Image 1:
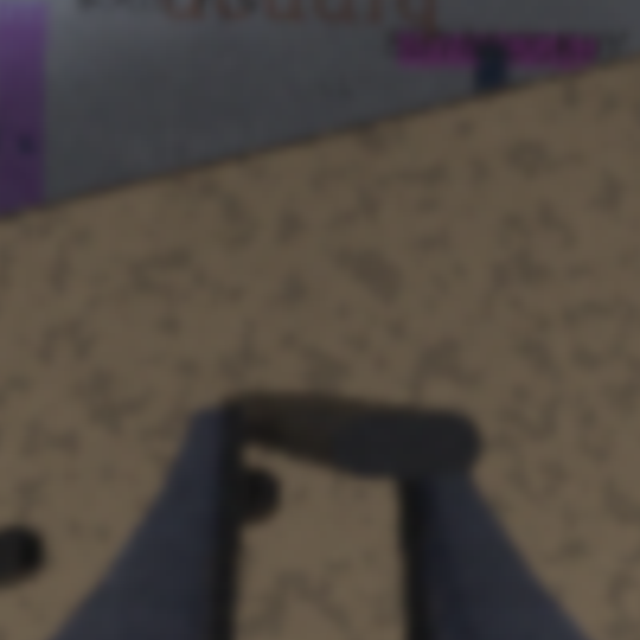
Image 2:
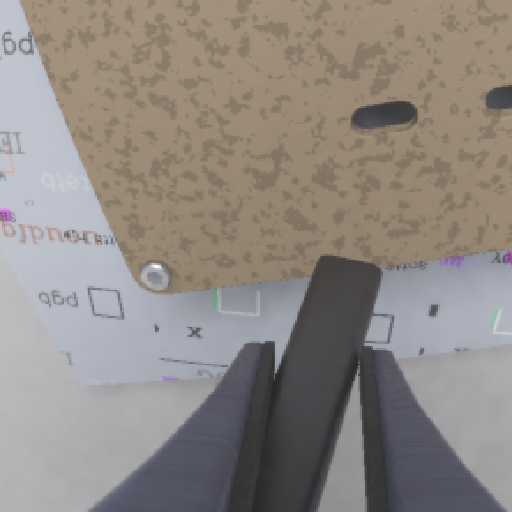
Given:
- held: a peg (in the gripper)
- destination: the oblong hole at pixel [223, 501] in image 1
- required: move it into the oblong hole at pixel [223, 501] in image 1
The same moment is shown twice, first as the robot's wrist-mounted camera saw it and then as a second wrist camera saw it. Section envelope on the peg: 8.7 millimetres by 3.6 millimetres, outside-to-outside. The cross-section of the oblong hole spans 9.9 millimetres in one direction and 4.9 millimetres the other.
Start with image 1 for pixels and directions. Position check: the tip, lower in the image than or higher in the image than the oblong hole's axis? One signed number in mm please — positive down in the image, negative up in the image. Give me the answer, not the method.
-12

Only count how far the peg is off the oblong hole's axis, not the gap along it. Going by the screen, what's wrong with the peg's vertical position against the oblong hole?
It's high

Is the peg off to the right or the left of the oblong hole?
It's off to the right.

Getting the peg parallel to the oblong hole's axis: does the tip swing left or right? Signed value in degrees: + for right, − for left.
+11.5

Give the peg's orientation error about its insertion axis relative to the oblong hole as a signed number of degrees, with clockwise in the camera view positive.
14.2°

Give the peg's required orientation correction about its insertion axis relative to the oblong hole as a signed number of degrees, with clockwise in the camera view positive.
-14.2°

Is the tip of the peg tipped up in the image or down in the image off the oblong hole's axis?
down

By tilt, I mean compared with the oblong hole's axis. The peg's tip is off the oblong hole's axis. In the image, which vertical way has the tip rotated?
Down

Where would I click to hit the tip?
(271, 416)

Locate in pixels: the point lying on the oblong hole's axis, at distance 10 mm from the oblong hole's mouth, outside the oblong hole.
(220, 535)

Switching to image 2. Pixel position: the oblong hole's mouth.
(384, 119)

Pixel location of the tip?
(349, 268)

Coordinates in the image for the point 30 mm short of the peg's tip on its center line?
(281, 480)

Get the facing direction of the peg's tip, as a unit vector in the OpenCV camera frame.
[0.25, -0.68, 0.69]

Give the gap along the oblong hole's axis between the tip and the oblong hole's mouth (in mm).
21 mm

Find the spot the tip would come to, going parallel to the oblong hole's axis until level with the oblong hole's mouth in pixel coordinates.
(351, 186)

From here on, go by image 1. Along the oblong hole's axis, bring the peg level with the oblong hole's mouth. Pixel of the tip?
(272, 359)

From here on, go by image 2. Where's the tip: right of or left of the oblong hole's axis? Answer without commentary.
left

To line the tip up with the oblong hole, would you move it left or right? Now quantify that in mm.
right, 5 mm
